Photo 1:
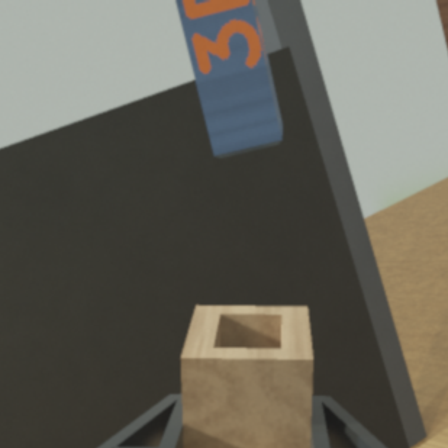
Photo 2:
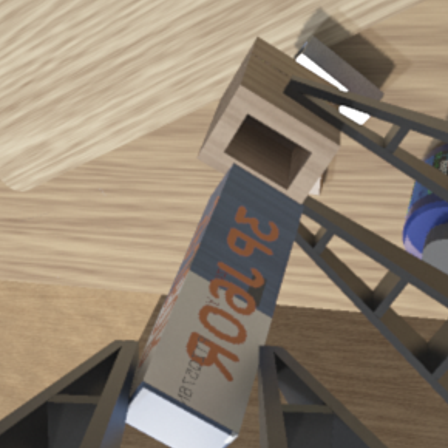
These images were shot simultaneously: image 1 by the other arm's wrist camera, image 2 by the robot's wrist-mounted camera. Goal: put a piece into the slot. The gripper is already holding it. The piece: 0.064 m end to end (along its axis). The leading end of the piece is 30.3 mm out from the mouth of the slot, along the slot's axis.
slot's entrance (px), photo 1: (249, 330)
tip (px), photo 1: (251, 144)
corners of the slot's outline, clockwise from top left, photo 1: (220, 313), (282, 314), (282, 348), (213, 347)
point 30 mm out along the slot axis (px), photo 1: (249, 146)
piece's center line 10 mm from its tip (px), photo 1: (235, 77)
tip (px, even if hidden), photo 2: (257, 199)
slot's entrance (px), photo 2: (267, 152)
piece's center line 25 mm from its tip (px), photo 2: (230, 274)
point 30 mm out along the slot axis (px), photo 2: (257, 200)
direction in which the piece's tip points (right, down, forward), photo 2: [0.23, -0.65, 0.72]
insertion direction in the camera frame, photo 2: [0.12, -0.49, 0.86]
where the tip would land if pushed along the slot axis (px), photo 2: (267, 151)
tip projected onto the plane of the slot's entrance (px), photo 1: (251, 329)

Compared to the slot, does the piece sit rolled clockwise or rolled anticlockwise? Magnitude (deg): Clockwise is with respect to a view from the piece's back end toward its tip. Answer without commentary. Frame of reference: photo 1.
clockwise, 1.0°

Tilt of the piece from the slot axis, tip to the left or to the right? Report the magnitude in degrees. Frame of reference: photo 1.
right, 13.7°

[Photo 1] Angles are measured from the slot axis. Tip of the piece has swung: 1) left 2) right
2

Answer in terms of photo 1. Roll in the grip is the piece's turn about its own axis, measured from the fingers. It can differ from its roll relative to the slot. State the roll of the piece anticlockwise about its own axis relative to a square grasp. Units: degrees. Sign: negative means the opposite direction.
-27.3
